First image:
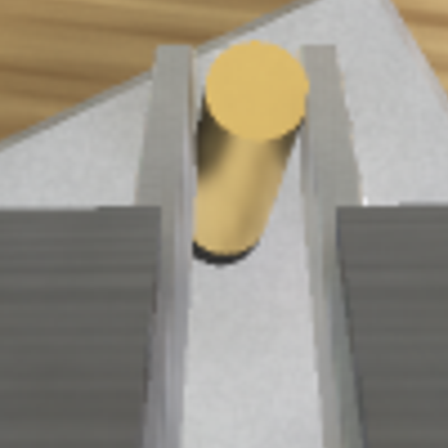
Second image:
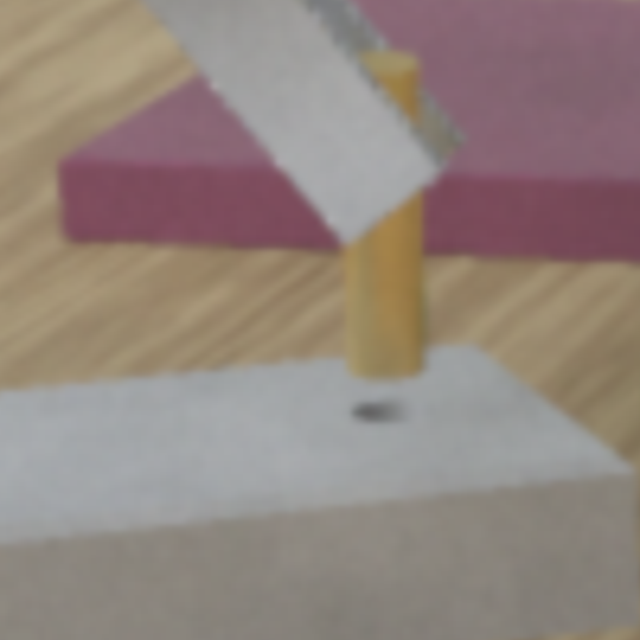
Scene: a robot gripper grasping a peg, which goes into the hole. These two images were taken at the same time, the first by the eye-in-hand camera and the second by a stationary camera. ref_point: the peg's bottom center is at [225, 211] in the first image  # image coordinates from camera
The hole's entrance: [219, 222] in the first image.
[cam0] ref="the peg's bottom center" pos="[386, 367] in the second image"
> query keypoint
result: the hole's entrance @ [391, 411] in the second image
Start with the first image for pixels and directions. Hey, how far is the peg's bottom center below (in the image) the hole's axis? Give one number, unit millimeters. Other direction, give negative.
+0.3

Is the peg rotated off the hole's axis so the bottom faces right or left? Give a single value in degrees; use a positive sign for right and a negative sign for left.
-5

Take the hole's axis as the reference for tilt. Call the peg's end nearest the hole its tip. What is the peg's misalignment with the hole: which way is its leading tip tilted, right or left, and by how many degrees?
Left, 5 degrees
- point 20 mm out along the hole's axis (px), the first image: [215, 163]
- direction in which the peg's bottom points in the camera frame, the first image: [-0.05, 0.46, 0.89]
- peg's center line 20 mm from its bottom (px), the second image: [381, 186]
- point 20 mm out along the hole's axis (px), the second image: [385, 227]
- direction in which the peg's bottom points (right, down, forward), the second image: [-0.03, 0.94, 0.33]
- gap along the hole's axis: 5.0 mm
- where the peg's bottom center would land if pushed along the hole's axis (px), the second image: [387, 413]
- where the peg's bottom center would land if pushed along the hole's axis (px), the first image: [226, 224]
